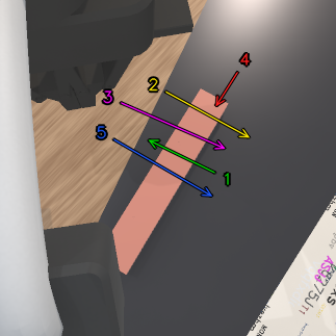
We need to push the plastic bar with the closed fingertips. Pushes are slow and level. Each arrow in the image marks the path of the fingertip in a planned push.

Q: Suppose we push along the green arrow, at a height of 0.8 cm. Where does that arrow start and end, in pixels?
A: From (214, 172) to (149, 140)

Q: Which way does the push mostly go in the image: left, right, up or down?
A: left

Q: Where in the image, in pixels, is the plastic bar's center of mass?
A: (165, 178)

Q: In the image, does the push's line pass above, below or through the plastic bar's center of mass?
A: Above it

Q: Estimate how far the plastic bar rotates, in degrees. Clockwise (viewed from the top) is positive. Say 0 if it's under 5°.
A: -38
